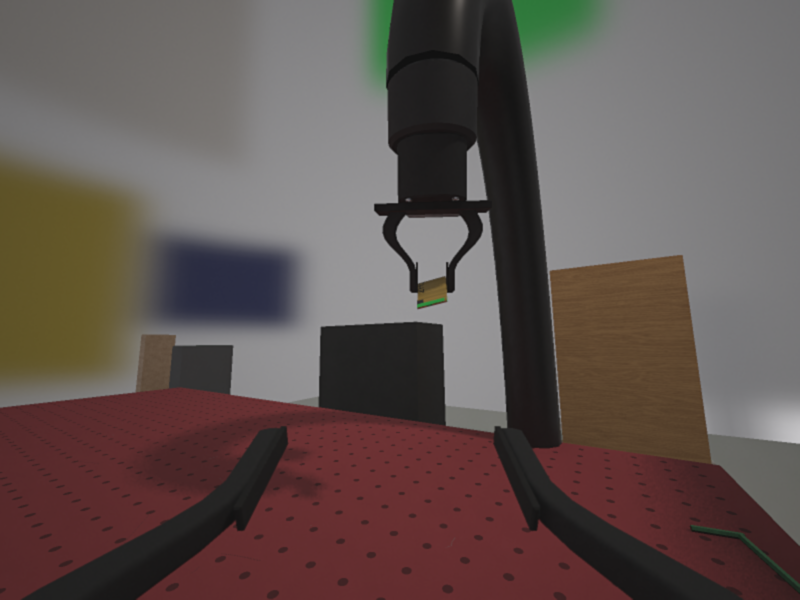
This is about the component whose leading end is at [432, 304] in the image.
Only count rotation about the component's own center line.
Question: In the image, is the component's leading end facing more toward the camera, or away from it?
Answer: toward
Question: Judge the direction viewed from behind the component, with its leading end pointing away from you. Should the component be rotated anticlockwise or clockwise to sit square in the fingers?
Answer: anticlockwise
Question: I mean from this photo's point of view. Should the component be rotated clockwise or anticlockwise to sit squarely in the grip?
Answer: clockwise
